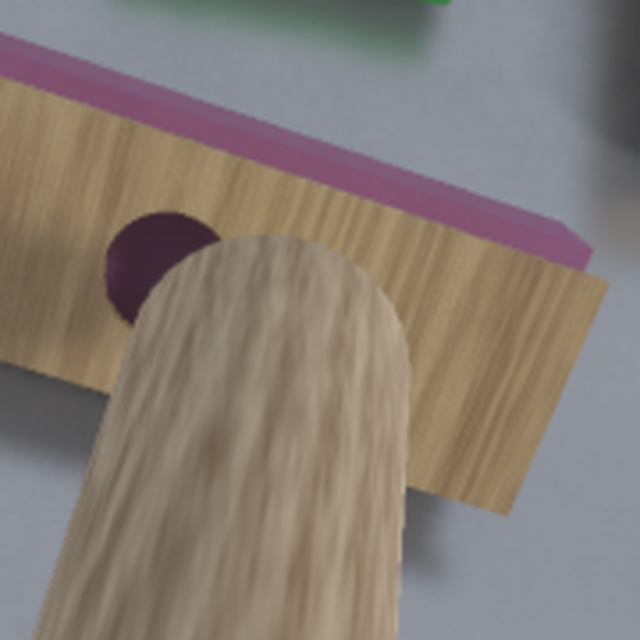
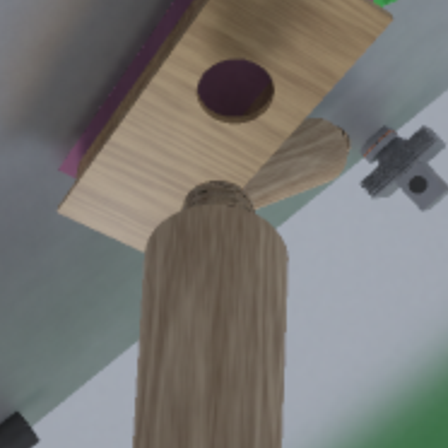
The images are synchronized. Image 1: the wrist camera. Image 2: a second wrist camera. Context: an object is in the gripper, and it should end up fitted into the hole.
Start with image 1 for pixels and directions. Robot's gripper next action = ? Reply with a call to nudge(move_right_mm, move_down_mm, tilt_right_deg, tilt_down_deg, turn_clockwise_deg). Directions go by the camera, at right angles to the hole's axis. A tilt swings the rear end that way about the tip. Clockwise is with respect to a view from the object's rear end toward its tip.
nudge(-13.8, 0.1, 4, -3, 0)
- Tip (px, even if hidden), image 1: (277, 325)
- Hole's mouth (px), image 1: (168, 279)
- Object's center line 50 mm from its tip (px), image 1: (242, 513)
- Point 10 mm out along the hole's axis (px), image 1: (162, 297)
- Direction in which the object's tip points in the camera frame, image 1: [0.07, -0.44, 0.90]
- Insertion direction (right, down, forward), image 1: [0.01, -0.40, 0.92]
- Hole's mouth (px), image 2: (235, 92)
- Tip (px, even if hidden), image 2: (218, 208)
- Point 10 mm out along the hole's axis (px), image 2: (235, 118)
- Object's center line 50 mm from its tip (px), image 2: (209, 387)
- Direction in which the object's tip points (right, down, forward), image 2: [0.07, -0.63, 0.77]
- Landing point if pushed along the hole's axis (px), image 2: (218, 140)
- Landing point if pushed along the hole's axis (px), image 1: (274, 279)
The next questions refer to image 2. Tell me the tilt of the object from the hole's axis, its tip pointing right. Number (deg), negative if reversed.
1
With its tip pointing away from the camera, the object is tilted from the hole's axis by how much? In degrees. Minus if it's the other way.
4
